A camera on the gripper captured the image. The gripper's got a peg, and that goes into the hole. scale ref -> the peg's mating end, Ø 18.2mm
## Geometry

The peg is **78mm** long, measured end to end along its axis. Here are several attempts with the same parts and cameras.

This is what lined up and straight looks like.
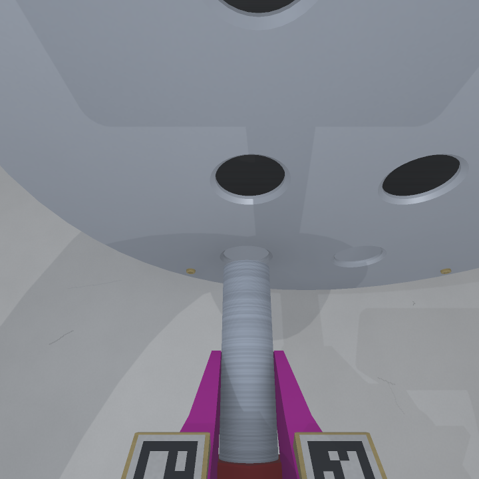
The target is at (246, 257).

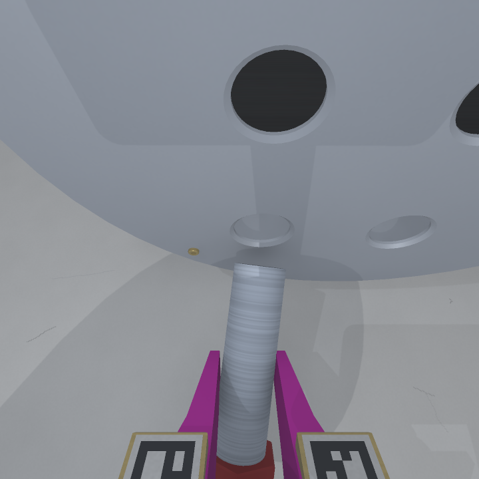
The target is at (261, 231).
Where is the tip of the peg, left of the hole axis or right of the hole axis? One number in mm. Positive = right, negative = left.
-0.9
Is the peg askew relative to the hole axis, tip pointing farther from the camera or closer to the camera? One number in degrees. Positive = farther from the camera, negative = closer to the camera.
-25
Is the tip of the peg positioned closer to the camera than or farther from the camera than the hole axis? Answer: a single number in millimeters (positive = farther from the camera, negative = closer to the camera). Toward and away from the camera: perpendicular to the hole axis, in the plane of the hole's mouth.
+11.8
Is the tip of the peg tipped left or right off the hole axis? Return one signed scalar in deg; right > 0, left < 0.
+8
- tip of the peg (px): (260, 265)
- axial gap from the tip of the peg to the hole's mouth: 6.9 mm

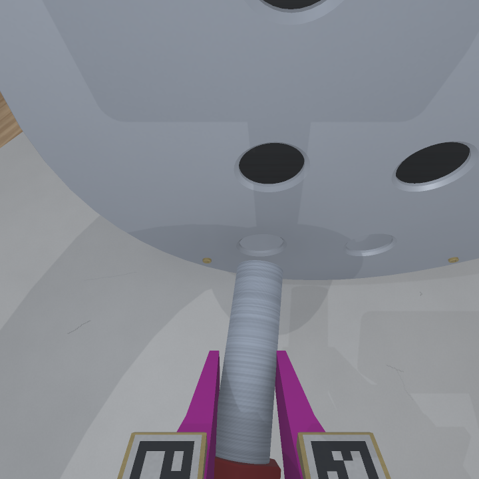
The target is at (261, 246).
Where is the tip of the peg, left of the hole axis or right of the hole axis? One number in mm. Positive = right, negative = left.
-0.9
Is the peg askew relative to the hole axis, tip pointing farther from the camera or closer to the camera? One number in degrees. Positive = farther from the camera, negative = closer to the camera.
+1
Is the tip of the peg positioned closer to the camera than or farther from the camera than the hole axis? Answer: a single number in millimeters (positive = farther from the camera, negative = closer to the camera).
-2.7
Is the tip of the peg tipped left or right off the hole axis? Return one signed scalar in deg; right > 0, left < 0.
+7
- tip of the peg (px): (260, 269)
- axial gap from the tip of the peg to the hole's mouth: 11.8 mm

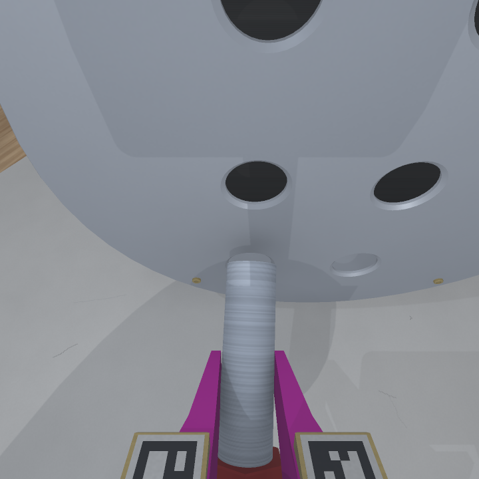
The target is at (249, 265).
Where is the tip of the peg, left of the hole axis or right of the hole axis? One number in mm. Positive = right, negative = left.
+0.7
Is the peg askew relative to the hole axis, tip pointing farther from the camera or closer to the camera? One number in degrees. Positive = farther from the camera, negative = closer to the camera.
-20
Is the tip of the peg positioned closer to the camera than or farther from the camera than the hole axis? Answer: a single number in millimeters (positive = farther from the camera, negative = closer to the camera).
-16.4
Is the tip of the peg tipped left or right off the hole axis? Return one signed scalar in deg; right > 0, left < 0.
+4
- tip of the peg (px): (251, 265)
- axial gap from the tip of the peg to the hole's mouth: 8.7 mm

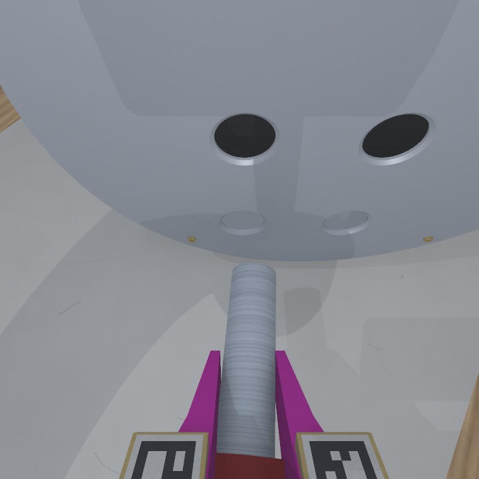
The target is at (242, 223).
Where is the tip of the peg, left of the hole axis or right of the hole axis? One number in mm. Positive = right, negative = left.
+4.4
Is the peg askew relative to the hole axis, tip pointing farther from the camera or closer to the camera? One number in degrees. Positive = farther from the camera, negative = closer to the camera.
+10
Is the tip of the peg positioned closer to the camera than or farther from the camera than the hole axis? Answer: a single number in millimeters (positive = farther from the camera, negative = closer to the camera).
+2.7
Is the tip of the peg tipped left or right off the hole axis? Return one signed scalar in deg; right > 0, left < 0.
+4
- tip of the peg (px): (254, 274)
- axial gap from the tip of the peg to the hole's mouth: 22.9 mm

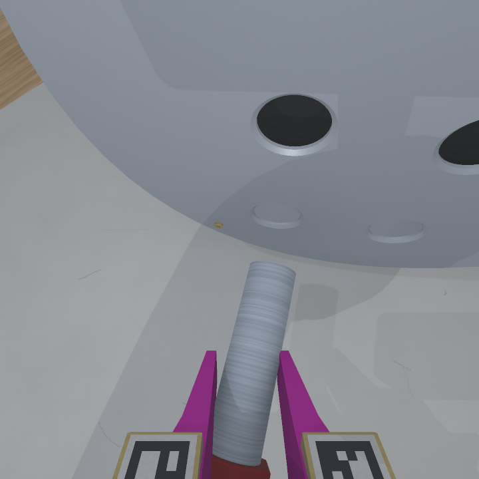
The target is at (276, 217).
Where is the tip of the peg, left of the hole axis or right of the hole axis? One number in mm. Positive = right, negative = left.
+1.1
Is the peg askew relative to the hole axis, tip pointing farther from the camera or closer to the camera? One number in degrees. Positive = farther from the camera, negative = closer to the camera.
+2
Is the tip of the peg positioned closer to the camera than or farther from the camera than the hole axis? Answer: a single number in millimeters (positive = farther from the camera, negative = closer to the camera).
+6.8
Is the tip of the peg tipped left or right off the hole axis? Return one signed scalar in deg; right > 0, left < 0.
+5
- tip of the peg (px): (272, 270)
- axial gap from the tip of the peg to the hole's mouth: 19.8 mm

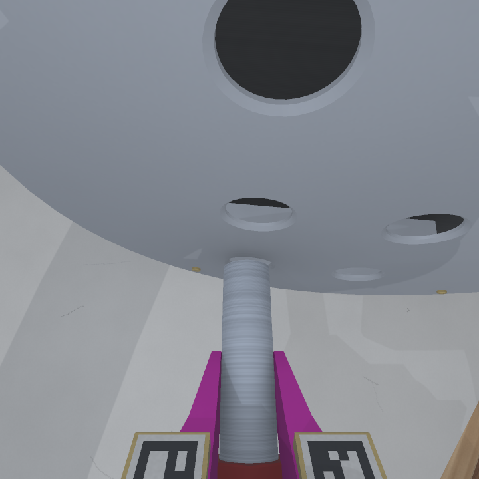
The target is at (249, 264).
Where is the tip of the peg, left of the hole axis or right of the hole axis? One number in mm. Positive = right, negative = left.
-1.3
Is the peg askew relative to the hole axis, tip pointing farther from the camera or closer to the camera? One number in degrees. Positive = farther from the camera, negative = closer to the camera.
+7
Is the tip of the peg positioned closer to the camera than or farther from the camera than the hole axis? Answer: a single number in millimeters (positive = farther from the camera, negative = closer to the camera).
-7.0
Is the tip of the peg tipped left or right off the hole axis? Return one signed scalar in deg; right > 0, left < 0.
-5
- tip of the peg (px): (246, 269)
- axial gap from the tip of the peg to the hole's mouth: 3.8 mm

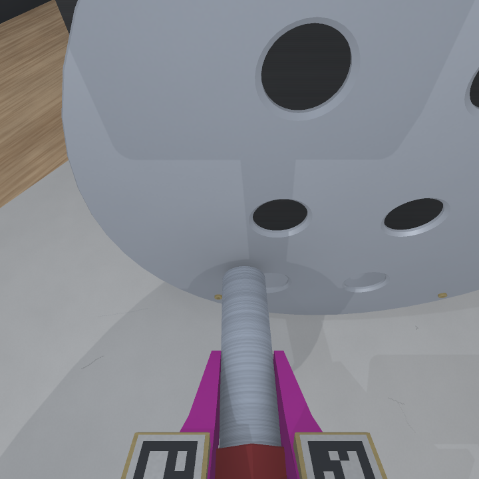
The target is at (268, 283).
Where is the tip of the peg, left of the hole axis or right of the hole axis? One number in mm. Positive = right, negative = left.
-11.0
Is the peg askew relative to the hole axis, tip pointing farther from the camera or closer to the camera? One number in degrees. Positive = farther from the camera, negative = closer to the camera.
+10
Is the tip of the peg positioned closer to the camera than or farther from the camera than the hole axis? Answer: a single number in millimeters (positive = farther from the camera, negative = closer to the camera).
-13.7
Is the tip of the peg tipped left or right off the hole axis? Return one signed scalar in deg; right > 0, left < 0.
-1
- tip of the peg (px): (243, 279)
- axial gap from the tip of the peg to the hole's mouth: 4.3 mm
